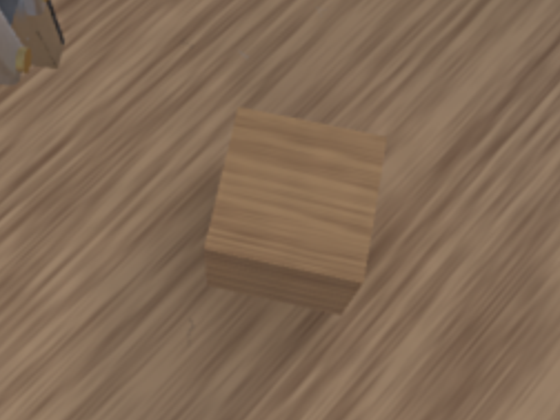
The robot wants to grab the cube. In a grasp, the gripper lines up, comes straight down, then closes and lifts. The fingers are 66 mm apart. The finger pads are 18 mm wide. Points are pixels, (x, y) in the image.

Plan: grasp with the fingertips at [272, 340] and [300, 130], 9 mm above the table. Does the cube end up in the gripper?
Yes.
